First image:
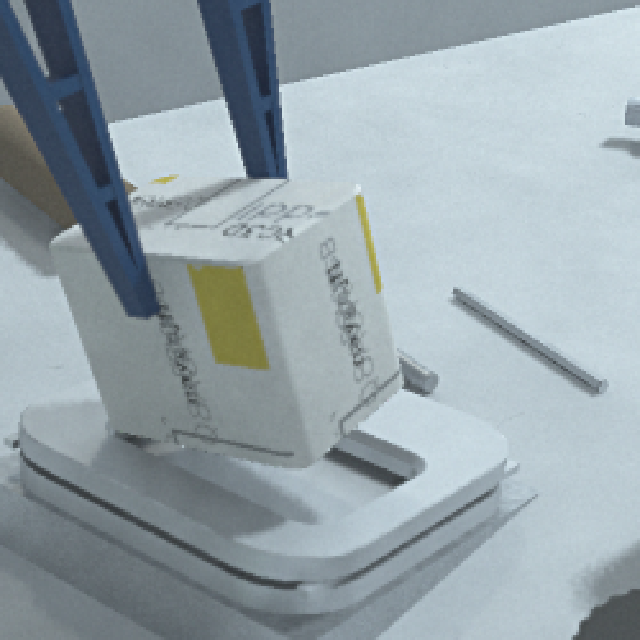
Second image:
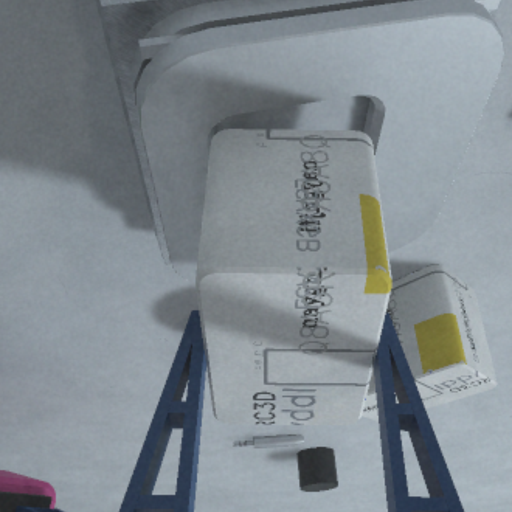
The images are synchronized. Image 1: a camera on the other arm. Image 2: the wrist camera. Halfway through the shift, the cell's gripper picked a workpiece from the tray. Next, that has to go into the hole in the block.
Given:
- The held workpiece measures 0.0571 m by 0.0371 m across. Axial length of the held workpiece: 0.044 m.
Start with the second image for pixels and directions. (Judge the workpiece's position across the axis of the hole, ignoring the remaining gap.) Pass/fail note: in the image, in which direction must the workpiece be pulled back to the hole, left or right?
Right

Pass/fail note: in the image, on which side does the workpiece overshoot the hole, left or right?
Left

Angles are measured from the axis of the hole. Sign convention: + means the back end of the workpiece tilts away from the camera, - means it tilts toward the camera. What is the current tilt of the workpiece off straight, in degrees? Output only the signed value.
-15

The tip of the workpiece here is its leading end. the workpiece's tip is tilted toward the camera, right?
no

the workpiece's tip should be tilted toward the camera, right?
yes

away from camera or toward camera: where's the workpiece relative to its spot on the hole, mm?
toward camera, 1.6 mm

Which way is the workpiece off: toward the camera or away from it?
Toward the camera, 1.6 mm.

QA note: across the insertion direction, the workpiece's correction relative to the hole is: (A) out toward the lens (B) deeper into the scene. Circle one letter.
B

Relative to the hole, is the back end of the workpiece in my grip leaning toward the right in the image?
No

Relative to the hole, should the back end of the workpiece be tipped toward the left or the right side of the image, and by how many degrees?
Toward the right side, 11 degrees

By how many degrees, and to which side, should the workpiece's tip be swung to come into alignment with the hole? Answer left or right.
11 degrees, left
